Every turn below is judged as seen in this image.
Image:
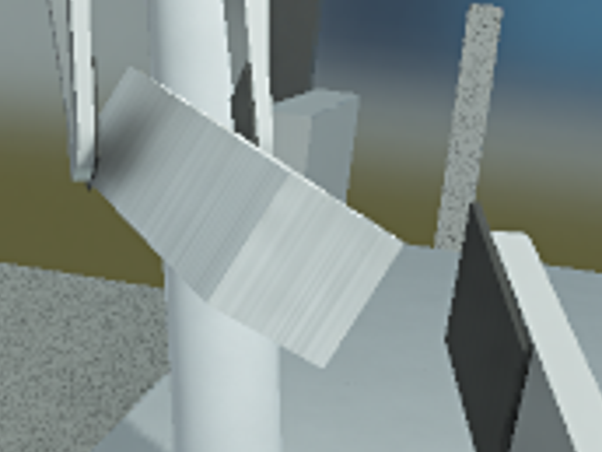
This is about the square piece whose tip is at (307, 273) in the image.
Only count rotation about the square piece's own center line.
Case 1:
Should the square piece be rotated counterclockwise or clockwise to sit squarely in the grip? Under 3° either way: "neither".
Counterclockwise
